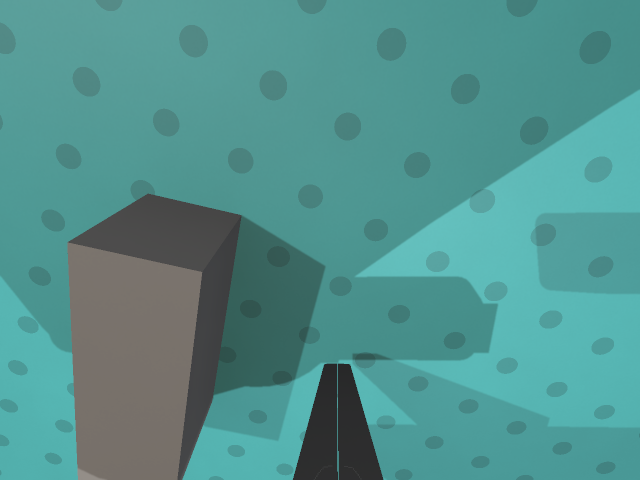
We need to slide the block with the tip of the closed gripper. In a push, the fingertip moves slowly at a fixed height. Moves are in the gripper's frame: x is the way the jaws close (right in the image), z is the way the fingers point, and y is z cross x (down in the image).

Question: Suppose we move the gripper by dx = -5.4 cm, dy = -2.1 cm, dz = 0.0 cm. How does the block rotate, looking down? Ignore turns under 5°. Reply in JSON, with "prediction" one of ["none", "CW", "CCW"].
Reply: {"prediction": "CCW"}
